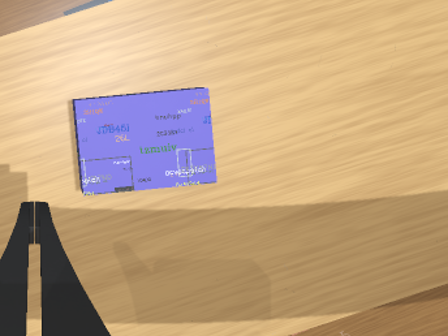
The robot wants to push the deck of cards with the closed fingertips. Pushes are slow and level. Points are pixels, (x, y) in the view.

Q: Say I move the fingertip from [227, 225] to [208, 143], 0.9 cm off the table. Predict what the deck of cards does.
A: It slides, and turns counterclockwise by about 20° (seen from above).
